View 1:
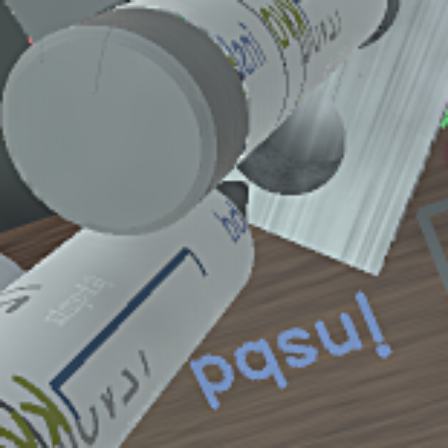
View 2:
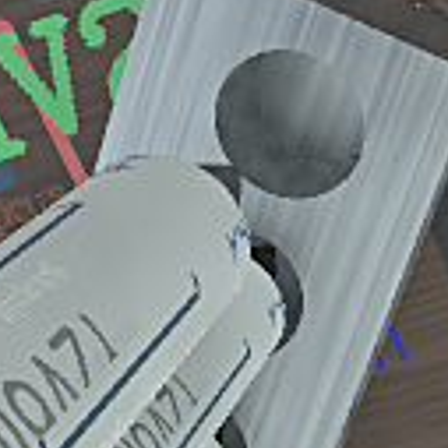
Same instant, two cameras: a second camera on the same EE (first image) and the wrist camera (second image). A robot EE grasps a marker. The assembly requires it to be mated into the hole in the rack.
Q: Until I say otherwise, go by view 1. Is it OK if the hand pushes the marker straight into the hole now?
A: Yes. It's lined up and straight, so guide it straight in.
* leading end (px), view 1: [242, 186]
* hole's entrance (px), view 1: [284, 136]
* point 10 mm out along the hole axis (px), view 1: [270, 151]
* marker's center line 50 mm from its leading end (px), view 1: [119, 309]
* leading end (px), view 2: [233, 171]
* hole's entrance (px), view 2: [289, 125]
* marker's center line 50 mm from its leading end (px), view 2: [86, 313]
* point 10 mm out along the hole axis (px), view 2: [271, 143]
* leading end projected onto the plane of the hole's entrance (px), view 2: [289, 119]
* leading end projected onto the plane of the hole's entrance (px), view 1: [285, 141]
